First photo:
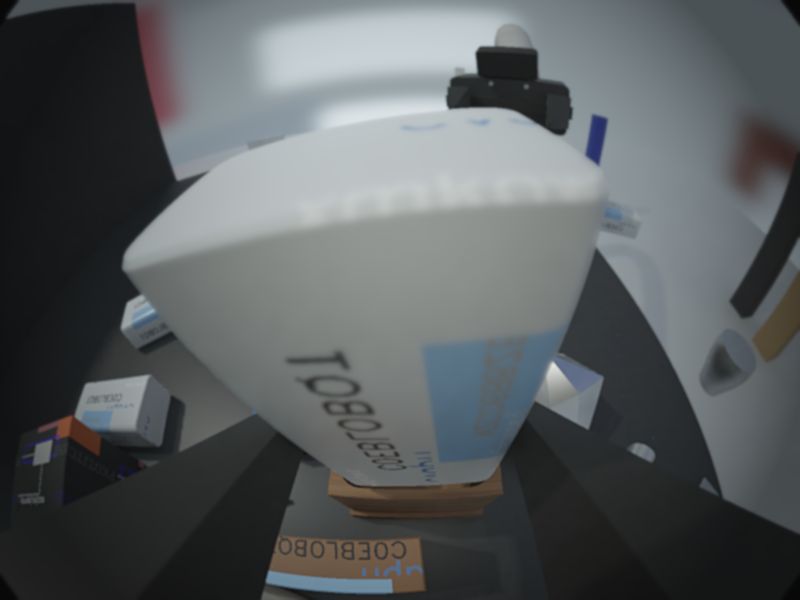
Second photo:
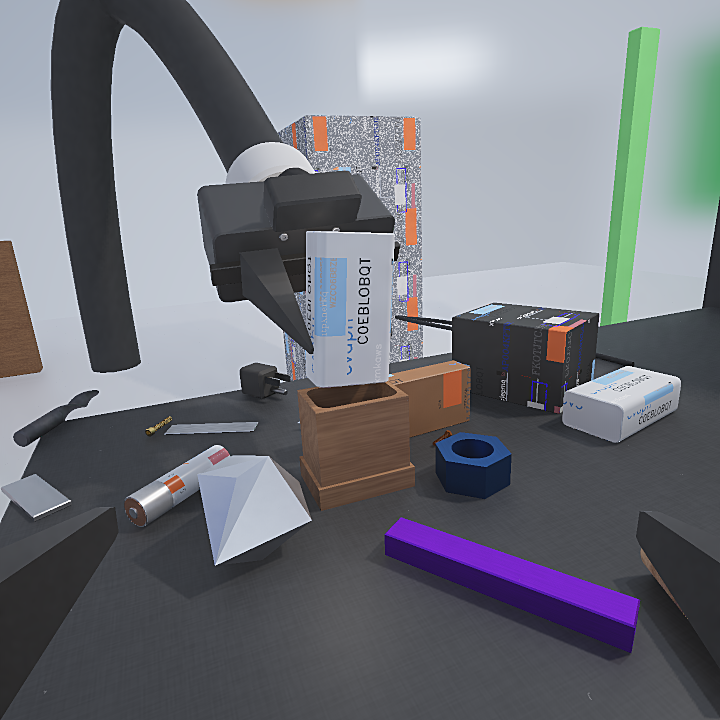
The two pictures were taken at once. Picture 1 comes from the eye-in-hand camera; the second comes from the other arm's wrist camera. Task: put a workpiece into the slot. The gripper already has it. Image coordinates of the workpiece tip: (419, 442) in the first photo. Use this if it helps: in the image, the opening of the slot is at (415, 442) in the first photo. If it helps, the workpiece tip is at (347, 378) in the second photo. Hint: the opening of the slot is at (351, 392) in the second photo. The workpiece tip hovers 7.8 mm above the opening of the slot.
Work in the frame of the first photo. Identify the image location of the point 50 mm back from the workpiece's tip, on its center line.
(389, 346)
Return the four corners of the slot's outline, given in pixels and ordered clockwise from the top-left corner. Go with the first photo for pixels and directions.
(348, 399), (482, 397), (492, 485), (338, 486)
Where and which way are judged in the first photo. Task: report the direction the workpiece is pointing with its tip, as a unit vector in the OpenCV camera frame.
[0.15, 0.70, 0.70]
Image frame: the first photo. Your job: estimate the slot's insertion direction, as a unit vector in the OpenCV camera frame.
[0.06, 0.72, 0.69]
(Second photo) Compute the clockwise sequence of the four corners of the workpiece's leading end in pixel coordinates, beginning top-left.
(305, 375), (371, 370), (389, 382), (318, 388)
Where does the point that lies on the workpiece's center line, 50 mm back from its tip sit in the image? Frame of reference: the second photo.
(348, 291)
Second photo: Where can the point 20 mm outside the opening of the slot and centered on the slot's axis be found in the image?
(349, 359)
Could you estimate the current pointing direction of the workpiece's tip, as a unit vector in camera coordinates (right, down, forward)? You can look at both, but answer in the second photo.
[-0.03, 0.97, 0.24]
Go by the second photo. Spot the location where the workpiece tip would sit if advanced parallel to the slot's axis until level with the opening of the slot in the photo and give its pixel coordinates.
(347, 391)
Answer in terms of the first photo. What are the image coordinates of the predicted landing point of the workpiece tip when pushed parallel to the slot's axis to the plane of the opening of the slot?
(419, 449)
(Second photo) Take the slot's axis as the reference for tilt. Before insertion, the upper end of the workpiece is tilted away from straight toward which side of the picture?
Right
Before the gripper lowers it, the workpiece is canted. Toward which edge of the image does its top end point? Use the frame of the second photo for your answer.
Right
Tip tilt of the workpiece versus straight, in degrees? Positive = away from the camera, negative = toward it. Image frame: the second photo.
-3°
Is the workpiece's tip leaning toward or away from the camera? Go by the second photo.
It's leaning toward the camera.
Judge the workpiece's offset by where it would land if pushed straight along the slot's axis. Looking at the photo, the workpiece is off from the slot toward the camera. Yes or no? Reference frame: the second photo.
No
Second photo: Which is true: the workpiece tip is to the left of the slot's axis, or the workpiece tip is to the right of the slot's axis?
Left
